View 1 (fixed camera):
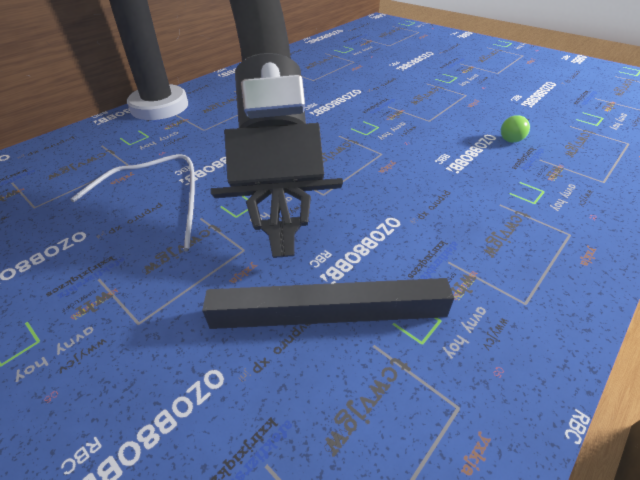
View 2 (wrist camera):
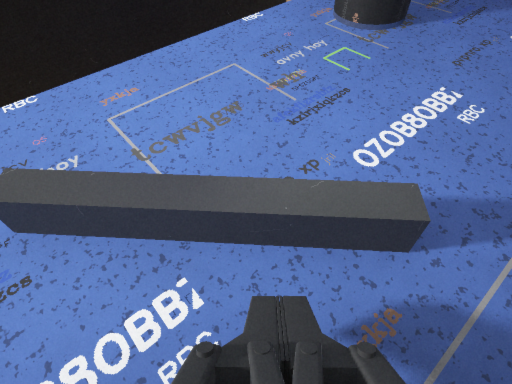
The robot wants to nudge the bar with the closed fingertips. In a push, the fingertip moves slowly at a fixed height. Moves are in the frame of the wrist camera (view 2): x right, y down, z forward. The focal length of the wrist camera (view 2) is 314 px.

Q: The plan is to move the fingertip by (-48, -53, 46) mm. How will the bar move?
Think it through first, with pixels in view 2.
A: The push goes from (278, 314) to (179, 176).
In view 2, it goes mostly up.
The center of mass is at (203, 209). Projected to the push's height, it's at (201, 201).
The push's line passes through the center of mass.
Pushing up, through the center of mass, slides it with almost no turn.
Answer: It slides along with almost no turn.

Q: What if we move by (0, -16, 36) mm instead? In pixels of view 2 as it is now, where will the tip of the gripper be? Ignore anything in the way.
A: (273, 252)

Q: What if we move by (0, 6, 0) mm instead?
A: (279, 332)

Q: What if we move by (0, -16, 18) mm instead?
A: (275, 259)

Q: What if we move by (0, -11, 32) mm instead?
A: (273, 264)

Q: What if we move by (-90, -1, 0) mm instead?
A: (34, 310)

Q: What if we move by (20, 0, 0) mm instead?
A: (334, 314)
